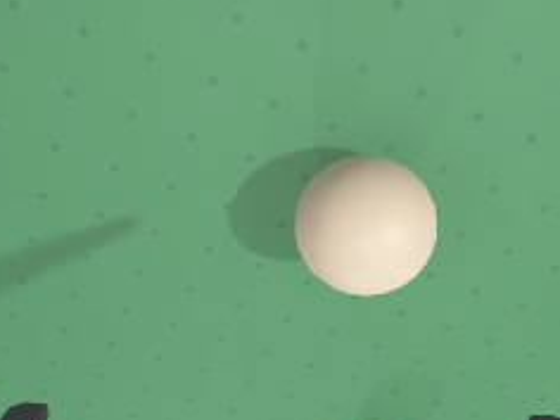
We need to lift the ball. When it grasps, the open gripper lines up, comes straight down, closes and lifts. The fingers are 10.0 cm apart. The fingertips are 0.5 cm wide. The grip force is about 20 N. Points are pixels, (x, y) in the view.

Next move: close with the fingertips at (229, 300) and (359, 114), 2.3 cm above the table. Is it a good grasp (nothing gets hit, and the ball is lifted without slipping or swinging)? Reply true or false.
false
